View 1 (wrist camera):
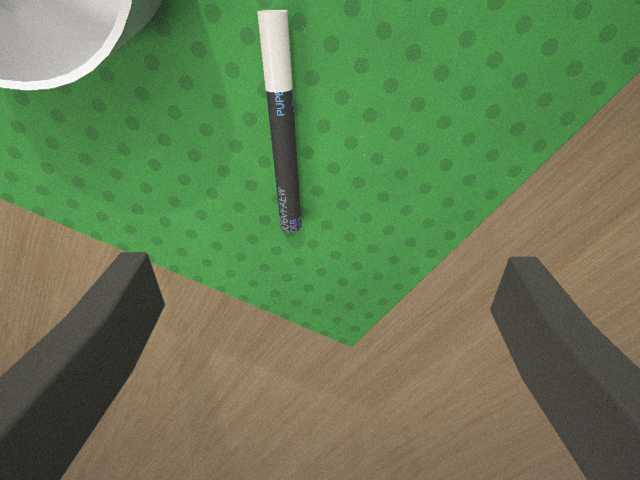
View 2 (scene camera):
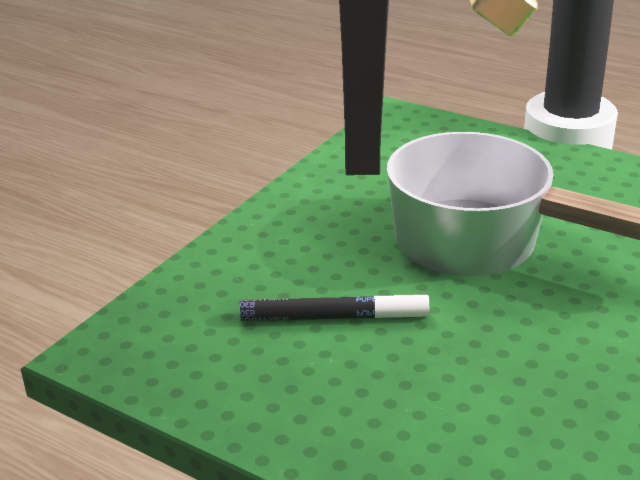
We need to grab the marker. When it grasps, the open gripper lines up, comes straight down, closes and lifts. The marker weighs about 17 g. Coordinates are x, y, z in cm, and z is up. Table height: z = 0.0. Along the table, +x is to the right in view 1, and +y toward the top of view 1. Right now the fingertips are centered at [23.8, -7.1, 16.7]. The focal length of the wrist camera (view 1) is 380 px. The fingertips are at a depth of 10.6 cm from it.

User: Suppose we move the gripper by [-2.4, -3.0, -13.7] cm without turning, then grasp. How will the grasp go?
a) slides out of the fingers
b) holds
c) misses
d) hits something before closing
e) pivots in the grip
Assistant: c

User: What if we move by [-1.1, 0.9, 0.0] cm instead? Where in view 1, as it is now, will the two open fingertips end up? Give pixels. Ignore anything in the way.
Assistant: [109, 256] and [467, 260]

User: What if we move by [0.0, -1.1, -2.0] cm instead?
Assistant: [186, 264] and [468, 267]

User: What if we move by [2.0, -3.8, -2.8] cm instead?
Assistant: [256, 304] and [496, 308]

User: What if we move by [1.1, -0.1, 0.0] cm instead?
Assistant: [196, 283] and [537, 288]
